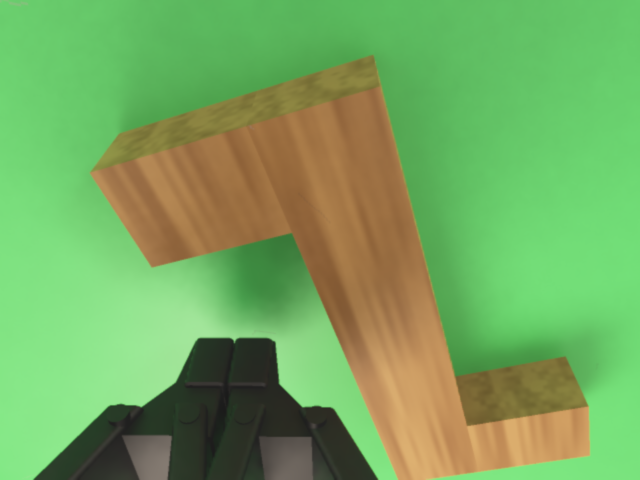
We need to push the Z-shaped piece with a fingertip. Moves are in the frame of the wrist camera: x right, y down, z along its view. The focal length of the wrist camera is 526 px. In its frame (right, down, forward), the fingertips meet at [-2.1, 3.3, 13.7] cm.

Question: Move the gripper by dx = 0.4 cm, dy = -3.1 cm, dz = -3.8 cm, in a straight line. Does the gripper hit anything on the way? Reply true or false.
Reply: false
